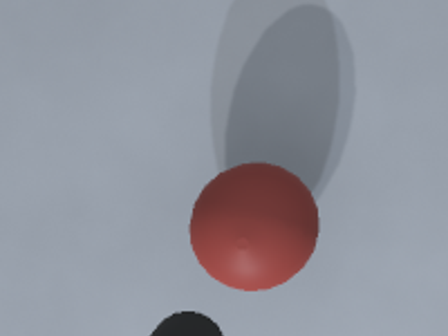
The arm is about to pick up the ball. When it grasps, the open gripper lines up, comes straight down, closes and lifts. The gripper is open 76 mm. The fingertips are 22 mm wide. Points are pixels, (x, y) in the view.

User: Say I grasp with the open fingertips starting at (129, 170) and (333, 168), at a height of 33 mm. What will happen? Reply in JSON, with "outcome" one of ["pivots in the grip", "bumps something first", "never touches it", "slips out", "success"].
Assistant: {"outcome": "slips out"}
